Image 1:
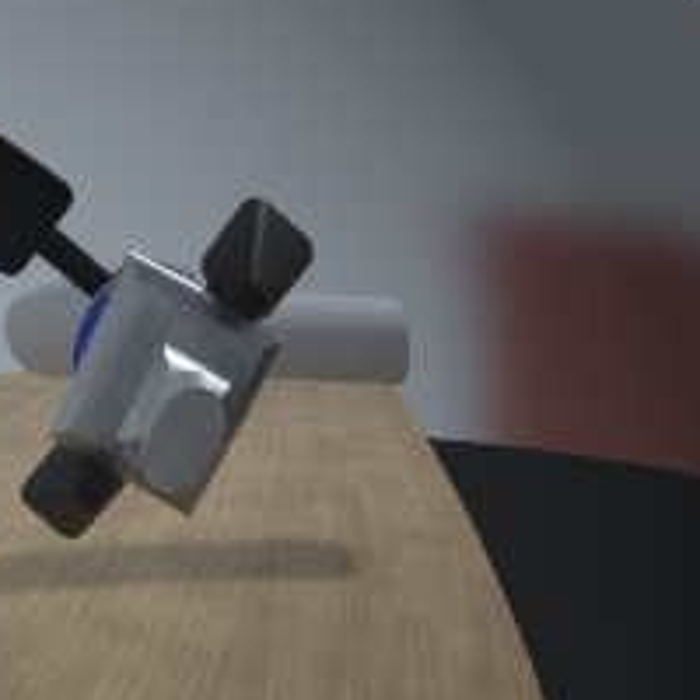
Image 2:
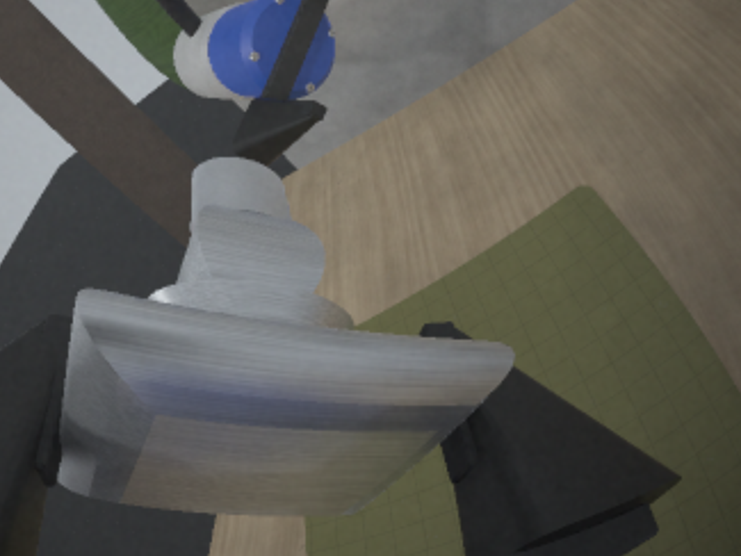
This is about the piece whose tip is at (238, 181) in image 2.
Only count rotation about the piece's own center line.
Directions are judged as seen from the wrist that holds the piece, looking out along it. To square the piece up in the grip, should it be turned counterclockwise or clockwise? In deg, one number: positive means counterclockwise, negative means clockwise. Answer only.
13
